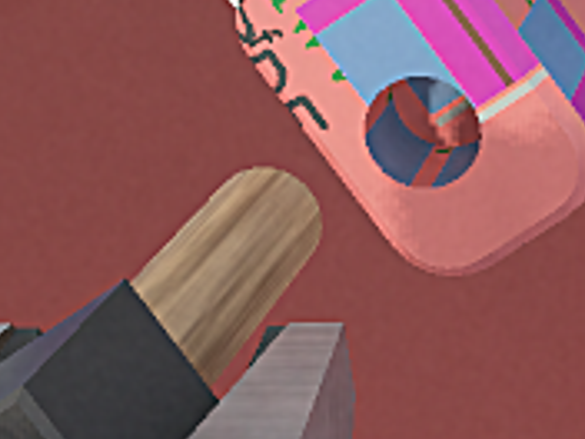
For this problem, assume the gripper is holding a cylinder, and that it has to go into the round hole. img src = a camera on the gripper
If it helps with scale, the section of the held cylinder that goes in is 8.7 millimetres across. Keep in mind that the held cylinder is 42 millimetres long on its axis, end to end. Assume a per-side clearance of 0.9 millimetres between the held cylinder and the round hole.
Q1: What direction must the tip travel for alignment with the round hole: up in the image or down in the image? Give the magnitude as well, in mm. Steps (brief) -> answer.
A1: Tip at (266, 221), round hole at (422, 132)
Gap along the axis ≈ 20.1 mm
Pushed straight in, it lands at (343, 121)
Its miss has a component of 9.7 px up in the image
Scale that way ≈ 10.82 px/mm
Offset = 9.7 / 10.82 = 0.9 mm
=> 0.9 mm down

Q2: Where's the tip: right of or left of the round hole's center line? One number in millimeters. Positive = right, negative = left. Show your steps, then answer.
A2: Tip at (266, 221), round hole at (422, 132)
Gap along the axis ≈ 20.1 mm
Pushed straight in, it lands at (343, 121)
Its miss has a component of 78.3 px left
Scale that way ≈ 11.26 px/mm
Offset = 78.3 / 11.26 = 7.0 mm
=> -7.0

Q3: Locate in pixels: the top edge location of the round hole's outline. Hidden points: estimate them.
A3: (420, 76)

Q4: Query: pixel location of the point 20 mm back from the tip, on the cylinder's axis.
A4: (161, 344)

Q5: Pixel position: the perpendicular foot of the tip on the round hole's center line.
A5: (356, 233)
